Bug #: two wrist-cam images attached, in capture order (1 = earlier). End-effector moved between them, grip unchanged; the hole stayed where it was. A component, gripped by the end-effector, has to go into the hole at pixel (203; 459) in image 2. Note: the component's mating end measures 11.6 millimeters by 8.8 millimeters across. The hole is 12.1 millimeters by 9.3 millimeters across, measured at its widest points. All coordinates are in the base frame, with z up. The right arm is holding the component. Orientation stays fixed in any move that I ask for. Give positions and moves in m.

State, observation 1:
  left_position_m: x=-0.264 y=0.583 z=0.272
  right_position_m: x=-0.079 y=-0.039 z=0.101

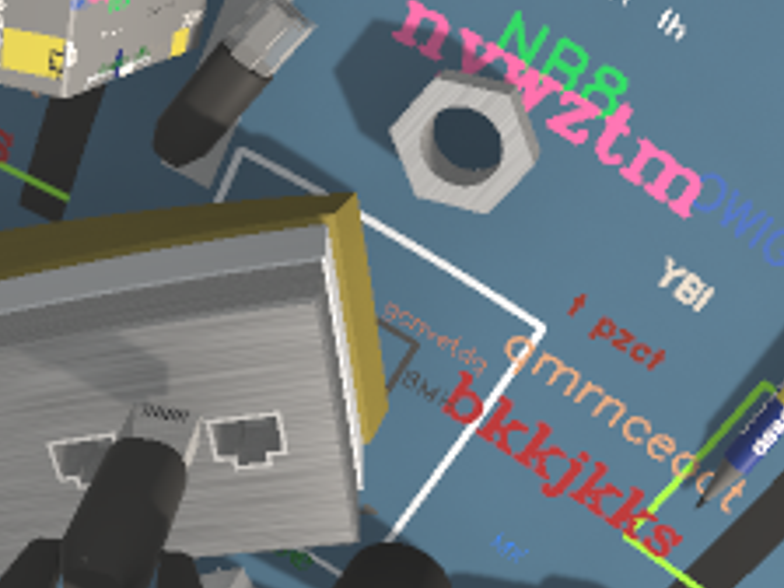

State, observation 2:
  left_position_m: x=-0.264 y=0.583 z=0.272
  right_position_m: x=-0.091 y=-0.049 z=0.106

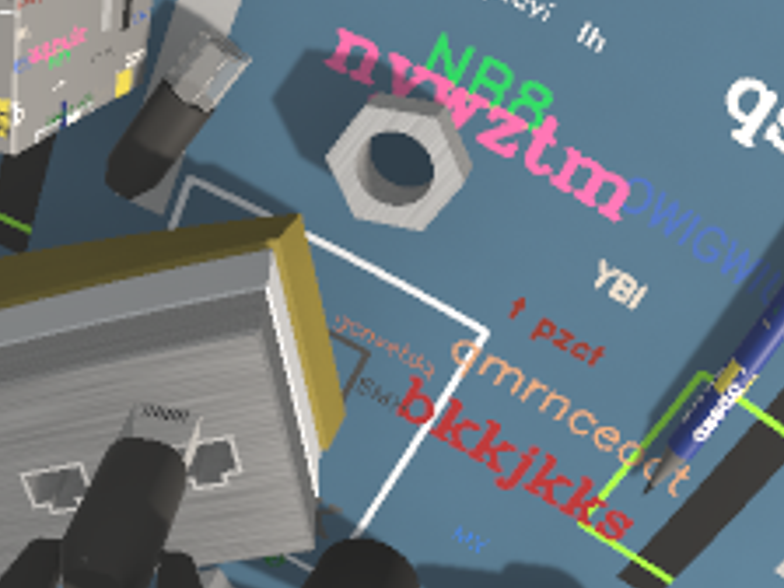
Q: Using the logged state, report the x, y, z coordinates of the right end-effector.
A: x=-0.091 y=-0.049 z=0.106
